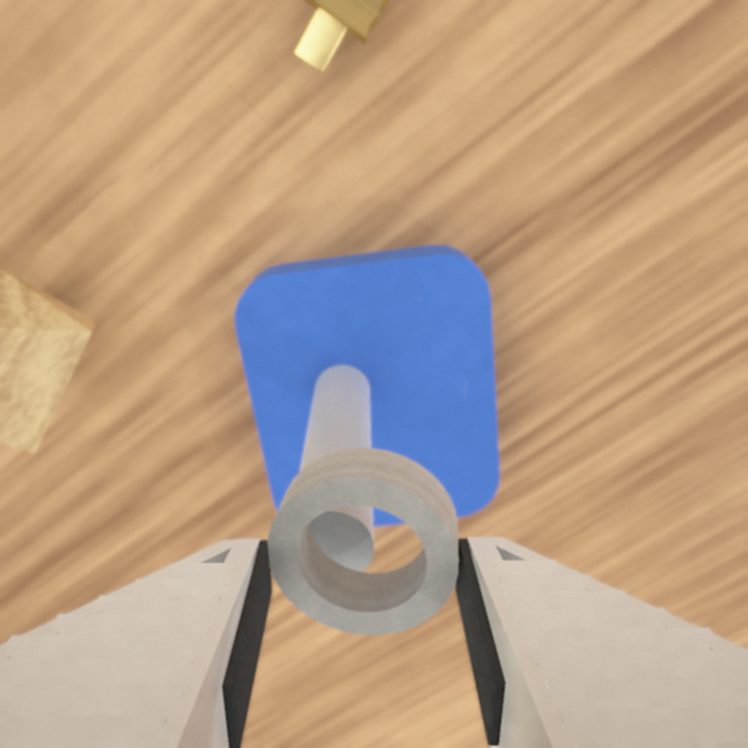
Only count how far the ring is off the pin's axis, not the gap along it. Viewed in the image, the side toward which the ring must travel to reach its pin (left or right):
Left
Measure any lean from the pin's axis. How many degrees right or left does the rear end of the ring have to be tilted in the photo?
8° right.
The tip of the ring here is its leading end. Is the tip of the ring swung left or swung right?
It's swung right.
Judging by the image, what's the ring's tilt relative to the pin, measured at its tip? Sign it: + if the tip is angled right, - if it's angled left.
8°
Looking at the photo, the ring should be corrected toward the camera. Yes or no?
No
